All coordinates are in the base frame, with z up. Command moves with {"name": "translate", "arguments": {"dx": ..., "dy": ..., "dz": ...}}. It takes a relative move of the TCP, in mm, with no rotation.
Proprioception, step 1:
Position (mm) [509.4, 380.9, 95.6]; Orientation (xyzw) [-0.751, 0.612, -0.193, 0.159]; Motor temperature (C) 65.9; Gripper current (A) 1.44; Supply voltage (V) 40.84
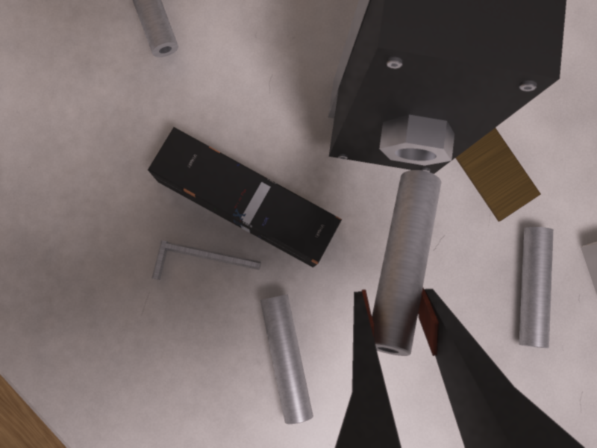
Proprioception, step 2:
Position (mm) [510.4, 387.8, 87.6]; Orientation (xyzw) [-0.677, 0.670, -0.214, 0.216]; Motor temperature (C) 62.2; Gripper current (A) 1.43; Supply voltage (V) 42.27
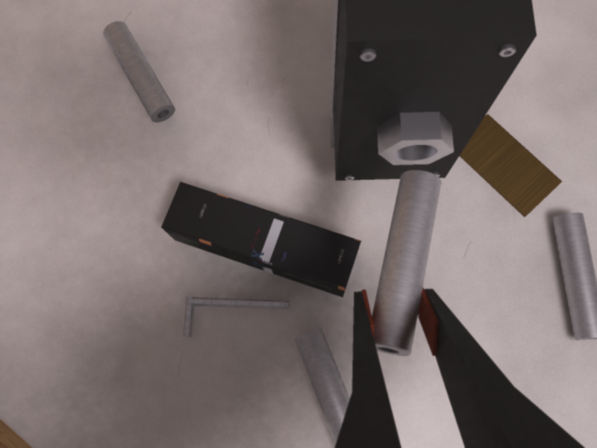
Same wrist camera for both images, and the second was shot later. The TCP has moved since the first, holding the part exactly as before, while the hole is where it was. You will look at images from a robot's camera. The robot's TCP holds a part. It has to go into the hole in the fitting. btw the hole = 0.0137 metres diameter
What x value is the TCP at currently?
510.4
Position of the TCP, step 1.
[509.4, 380.9, 95.6]
